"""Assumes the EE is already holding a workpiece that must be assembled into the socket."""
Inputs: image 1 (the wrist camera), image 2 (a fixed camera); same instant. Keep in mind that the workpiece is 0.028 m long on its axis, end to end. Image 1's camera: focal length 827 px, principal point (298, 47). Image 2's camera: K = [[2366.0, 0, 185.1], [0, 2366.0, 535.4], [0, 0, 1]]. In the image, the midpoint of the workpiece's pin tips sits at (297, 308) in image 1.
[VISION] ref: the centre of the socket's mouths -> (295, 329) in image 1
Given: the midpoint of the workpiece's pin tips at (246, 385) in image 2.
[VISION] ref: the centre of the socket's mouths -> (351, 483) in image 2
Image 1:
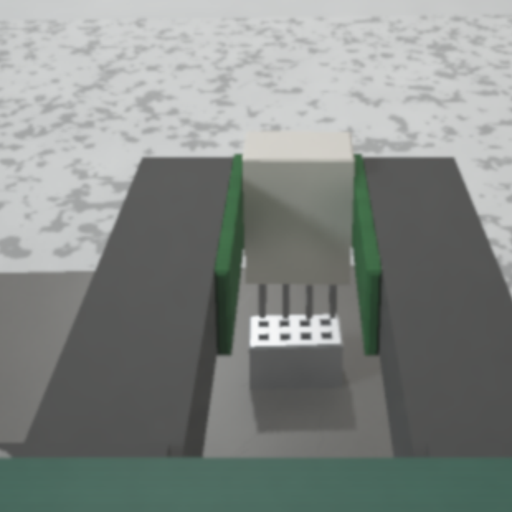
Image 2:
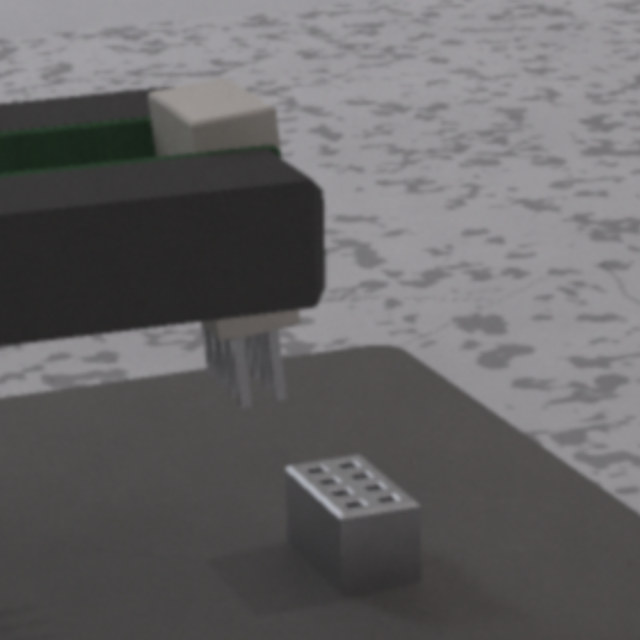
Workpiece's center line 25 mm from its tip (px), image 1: (298, 166)
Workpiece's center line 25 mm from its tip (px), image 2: (214, 135)
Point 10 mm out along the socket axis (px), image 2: (349, 388)
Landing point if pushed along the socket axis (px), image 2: (250, 499)
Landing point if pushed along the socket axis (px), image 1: (297, 373)

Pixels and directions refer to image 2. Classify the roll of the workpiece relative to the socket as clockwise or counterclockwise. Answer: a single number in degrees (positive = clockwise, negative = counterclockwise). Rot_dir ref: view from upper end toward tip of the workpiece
+2.3

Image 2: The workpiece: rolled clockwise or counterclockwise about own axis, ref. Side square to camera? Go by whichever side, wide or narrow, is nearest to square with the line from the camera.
Counterclockwise

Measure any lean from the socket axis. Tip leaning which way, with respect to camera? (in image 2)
Away from the camera.

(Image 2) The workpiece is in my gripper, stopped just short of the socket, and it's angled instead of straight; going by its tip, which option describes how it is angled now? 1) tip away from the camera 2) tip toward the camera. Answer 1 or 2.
1

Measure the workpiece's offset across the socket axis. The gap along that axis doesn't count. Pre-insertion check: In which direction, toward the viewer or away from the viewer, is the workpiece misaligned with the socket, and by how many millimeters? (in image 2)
Toward the viewer, 3.7 mm

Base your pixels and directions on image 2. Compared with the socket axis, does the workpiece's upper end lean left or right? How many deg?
Left, 4.9°

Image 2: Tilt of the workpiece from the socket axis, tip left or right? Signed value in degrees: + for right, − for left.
+4.9

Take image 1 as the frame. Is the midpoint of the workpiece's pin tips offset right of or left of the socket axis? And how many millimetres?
Right, 0.4 mm
